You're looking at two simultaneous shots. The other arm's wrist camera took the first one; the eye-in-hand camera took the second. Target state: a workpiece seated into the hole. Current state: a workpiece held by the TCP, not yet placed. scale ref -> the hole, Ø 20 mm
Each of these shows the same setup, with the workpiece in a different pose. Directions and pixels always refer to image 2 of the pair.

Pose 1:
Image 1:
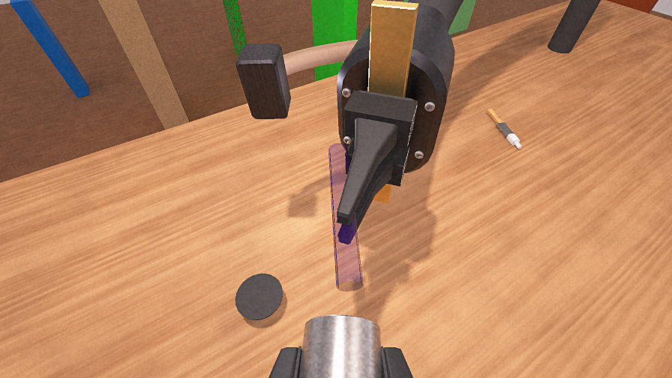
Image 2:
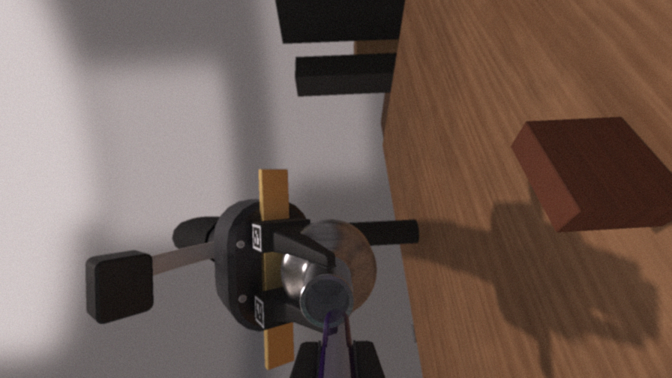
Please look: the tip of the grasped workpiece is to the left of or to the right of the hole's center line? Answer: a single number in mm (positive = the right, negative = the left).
4.2

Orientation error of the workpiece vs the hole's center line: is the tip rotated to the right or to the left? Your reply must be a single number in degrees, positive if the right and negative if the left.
0

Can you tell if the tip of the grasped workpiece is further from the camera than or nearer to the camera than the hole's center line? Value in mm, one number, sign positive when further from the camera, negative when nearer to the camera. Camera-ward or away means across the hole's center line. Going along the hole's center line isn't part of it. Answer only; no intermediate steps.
1.8

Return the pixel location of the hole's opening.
(327, 301)

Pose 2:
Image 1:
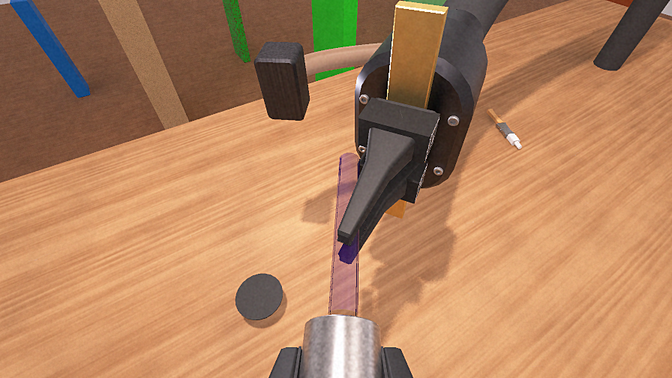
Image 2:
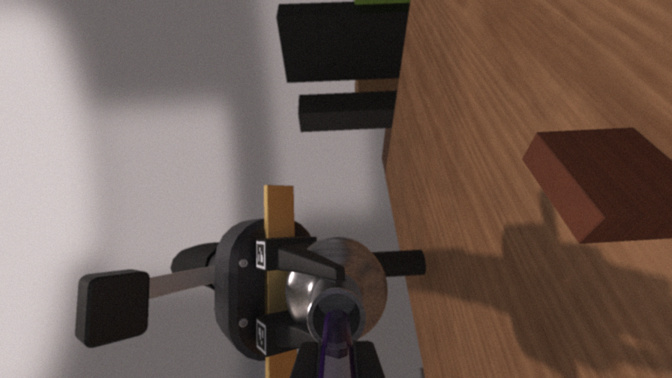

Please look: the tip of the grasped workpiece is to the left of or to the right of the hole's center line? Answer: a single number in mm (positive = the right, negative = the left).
0.0

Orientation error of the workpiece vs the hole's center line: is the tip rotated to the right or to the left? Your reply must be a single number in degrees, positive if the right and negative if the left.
0

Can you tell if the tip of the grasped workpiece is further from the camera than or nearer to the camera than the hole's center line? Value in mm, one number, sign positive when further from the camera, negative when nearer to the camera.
0.0

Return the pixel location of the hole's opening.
(336, 318)

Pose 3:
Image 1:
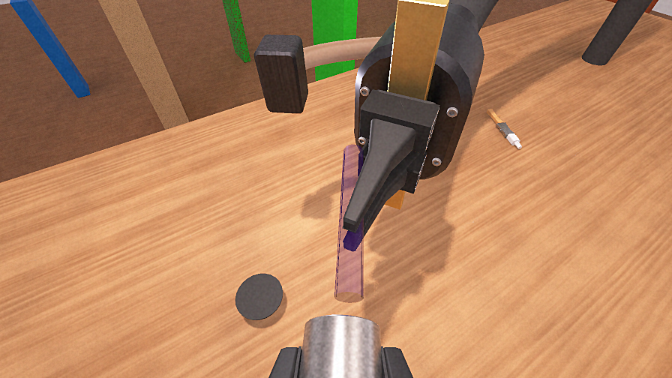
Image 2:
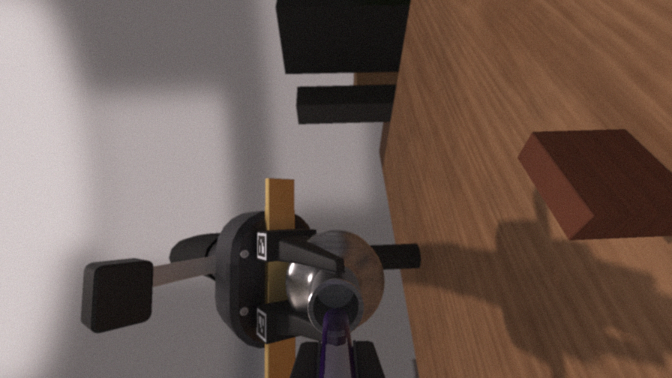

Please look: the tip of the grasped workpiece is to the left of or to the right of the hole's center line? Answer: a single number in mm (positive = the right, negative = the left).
-0.3

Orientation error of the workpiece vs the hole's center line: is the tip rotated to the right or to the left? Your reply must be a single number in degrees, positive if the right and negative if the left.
0

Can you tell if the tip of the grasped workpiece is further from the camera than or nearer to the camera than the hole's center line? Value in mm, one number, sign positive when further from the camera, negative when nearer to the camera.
1.7

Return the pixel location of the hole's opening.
(336, 307)

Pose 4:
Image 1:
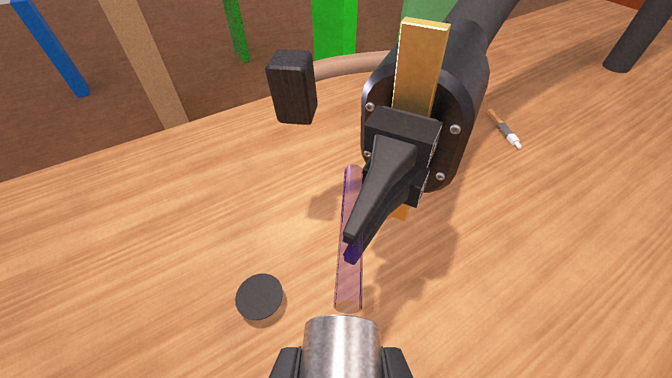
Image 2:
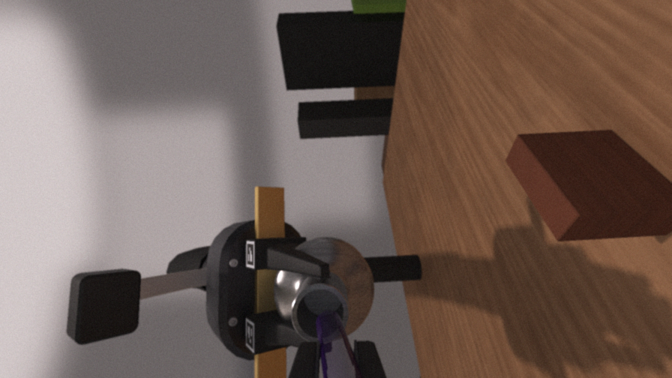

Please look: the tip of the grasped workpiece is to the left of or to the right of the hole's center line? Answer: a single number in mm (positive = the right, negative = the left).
3.9

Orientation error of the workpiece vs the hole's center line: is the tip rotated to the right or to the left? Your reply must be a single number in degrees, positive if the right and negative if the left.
-6

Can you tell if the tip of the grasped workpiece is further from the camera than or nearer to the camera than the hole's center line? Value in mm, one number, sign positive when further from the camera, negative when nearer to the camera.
0.9

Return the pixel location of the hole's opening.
(320, 313)
